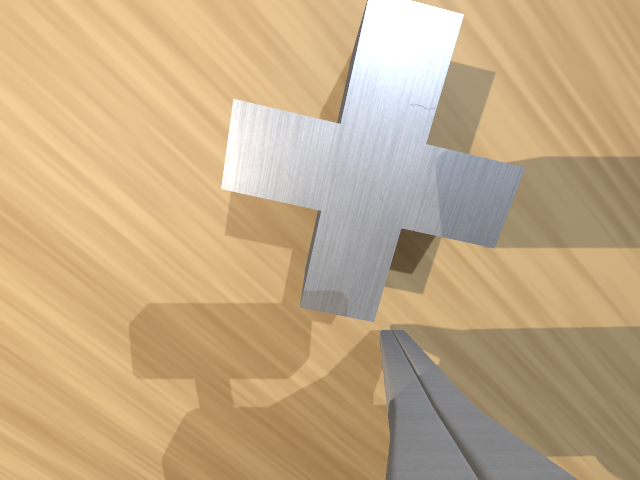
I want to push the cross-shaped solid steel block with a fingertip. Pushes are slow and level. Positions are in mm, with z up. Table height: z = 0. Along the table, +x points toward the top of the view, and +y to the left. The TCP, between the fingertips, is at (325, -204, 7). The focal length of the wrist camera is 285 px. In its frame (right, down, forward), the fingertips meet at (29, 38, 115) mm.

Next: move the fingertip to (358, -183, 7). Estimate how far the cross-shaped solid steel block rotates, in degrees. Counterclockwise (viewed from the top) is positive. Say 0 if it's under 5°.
-14
